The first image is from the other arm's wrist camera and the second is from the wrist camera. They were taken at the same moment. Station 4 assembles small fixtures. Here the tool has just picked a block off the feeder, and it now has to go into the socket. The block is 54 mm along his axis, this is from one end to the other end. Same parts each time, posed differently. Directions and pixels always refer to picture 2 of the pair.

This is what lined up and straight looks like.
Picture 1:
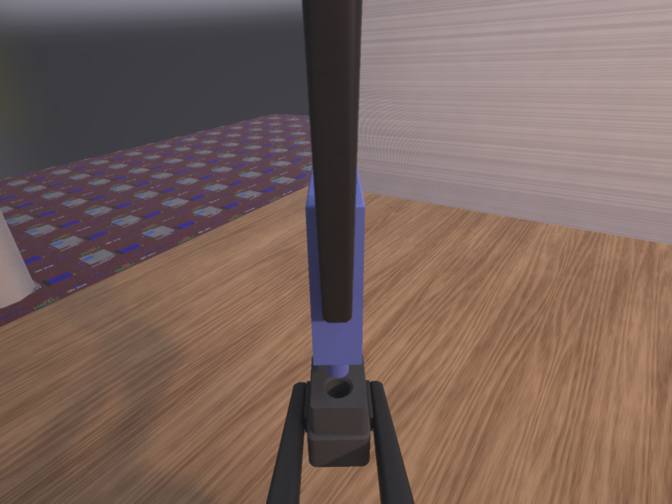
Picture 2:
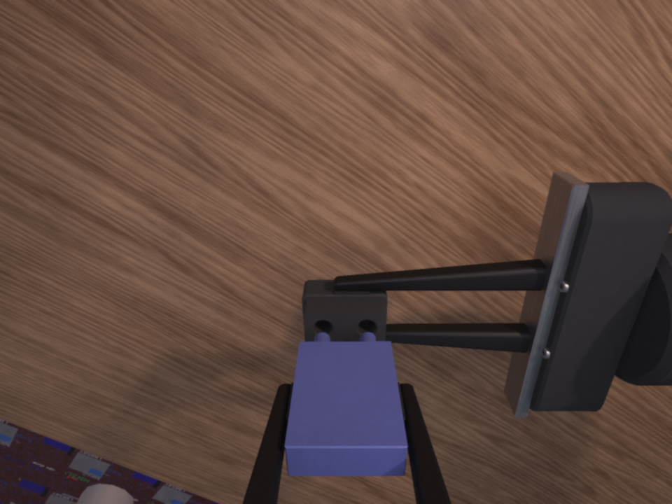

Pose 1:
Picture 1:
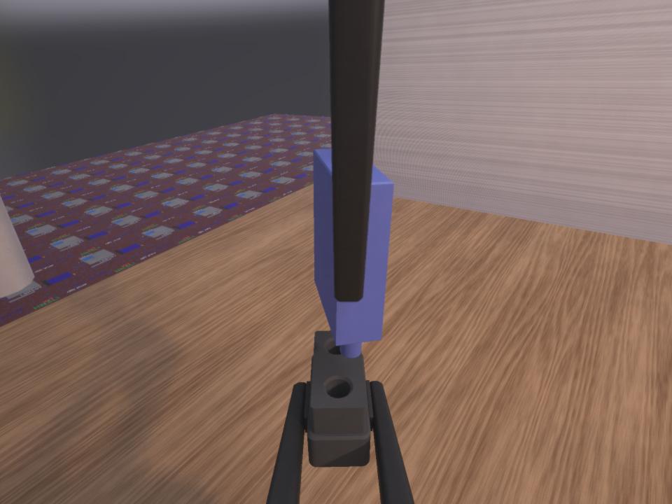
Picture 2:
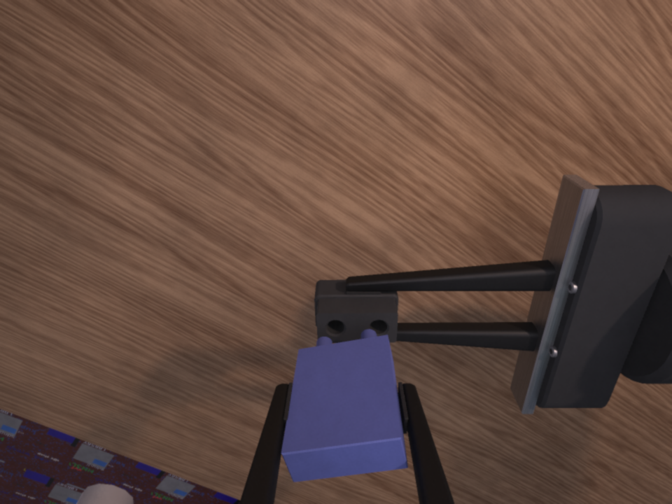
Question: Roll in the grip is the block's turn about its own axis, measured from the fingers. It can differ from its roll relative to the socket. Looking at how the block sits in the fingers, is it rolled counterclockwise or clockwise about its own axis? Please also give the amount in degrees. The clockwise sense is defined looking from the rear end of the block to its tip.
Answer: counterclockwise, 11.9°

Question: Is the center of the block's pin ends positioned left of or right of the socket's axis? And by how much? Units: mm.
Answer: left, 4 mm

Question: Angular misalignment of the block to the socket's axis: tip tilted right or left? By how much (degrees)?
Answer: right, 0.9°

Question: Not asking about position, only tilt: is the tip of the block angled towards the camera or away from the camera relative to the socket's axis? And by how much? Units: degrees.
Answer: away, 1.7°
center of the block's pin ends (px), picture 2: [346, 338]
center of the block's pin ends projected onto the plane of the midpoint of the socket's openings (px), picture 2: [346, 324]
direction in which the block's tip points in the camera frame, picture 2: [0.03, -0.44, 0.90]

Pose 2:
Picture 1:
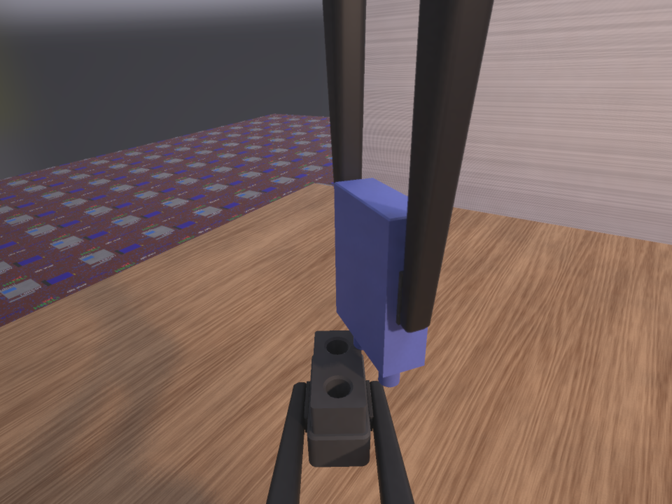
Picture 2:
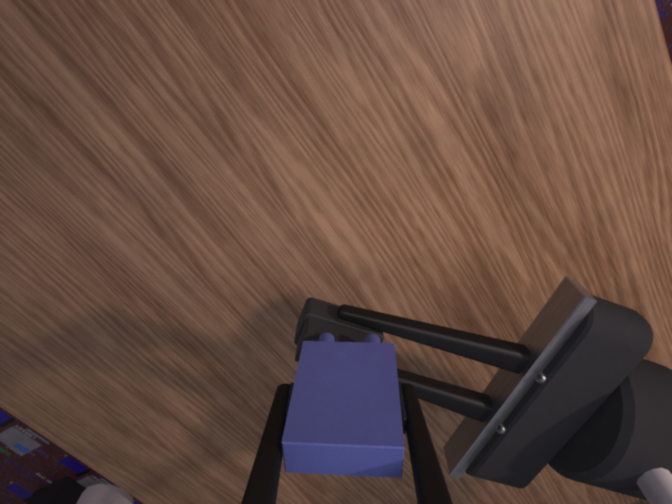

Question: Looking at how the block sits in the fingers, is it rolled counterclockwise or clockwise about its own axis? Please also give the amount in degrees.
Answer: 0.0°

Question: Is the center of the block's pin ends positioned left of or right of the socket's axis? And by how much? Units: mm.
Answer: right, 4 mm

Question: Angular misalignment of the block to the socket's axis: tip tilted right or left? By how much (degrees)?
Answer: right, 2.9°

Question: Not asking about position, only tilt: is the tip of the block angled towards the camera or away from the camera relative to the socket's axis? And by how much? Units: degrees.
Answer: away, 1.0°
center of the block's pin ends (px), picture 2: [349, 338]
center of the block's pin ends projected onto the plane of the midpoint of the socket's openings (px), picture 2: [349, 337]
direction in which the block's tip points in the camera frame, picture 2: [0.06, -0.43, 0.90]

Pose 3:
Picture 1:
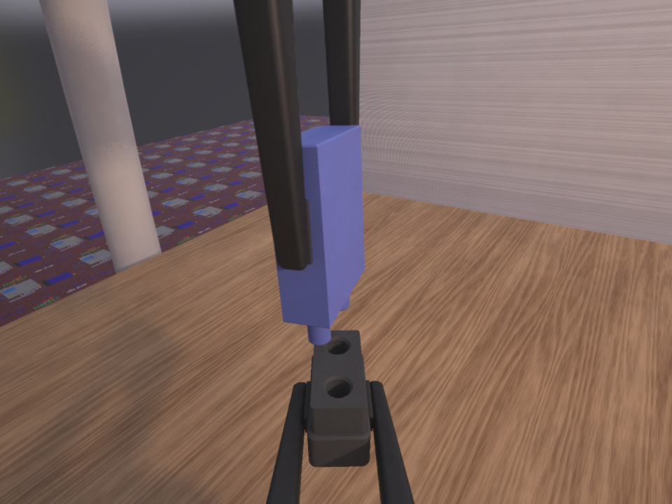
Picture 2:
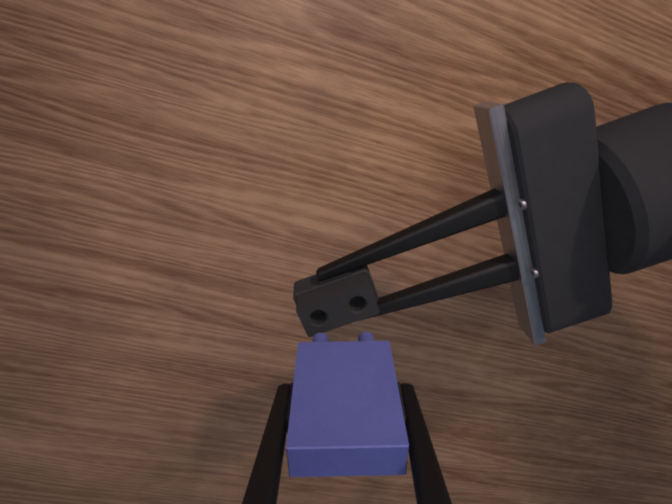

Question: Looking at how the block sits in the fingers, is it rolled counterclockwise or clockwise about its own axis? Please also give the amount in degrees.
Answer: 0.0°

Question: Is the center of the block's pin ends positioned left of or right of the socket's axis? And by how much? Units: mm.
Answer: 0 mm

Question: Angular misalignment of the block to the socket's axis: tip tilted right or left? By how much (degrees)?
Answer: right, 4.1°

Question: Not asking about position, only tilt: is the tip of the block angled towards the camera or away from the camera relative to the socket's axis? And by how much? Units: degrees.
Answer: towards, 3.2°
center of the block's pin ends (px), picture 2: [343, 337]
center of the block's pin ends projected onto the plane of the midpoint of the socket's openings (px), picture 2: [339, 315]
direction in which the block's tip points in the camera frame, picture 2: [-0.01, -0.45, 0.89]

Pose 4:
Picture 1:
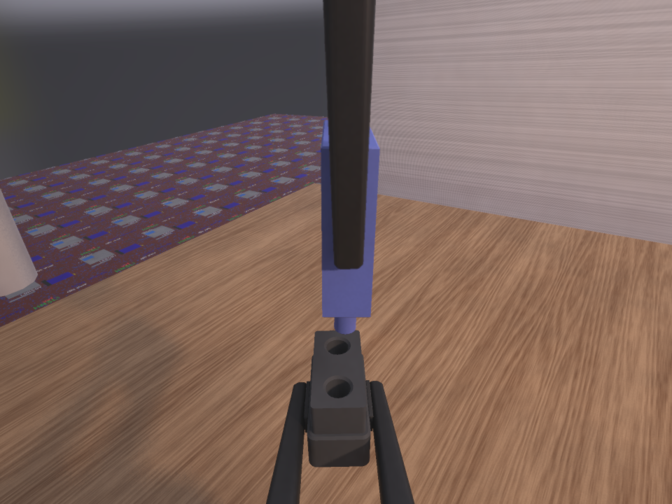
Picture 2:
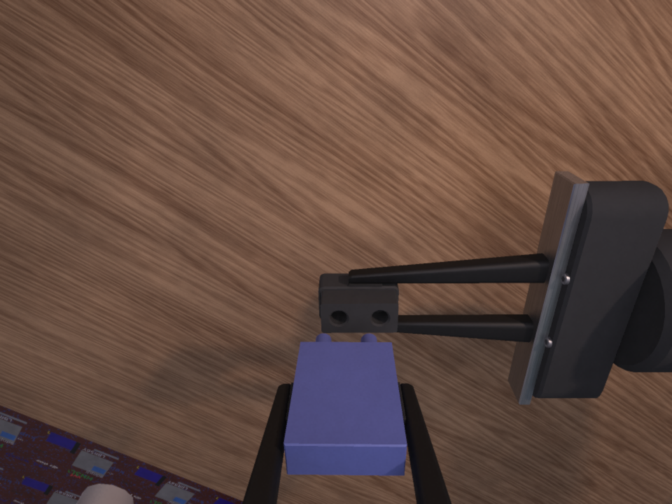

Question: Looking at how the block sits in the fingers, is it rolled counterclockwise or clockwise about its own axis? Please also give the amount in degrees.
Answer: 0.0°

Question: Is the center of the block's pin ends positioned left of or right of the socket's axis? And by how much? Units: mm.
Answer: left, 6 mm

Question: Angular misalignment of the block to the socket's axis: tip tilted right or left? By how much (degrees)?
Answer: right, 0.7°

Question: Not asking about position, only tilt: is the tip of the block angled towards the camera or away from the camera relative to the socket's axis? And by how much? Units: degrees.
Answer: away, 1.3°
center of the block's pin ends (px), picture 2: [346, 338]
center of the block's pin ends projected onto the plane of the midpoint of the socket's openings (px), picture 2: [345, 314]
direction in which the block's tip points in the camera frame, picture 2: [0.02, -0.43, 0.90]

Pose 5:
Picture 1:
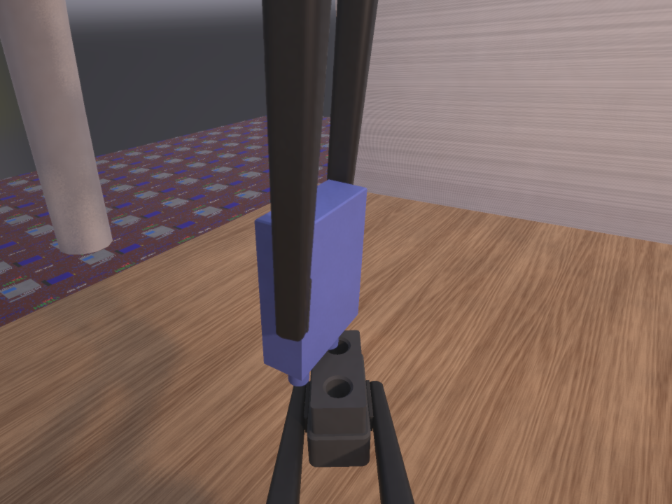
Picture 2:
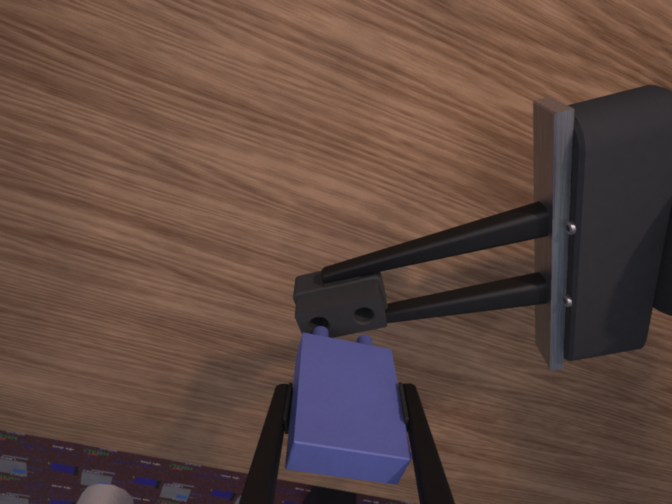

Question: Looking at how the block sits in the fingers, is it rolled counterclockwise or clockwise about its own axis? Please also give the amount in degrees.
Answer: clockwise, 15.6°

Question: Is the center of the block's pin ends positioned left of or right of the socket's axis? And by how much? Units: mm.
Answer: 0 mm

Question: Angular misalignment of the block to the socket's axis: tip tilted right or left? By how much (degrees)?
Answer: left, 0.4°

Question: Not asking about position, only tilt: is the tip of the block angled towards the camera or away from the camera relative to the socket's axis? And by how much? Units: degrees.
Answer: away, 2.9°
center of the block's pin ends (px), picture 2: [342, 335]
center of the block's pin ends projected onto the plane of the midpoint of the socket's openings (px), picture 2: [342, 334]
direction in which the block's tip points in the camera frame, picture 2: [-0.02, -0.48, 0.87]
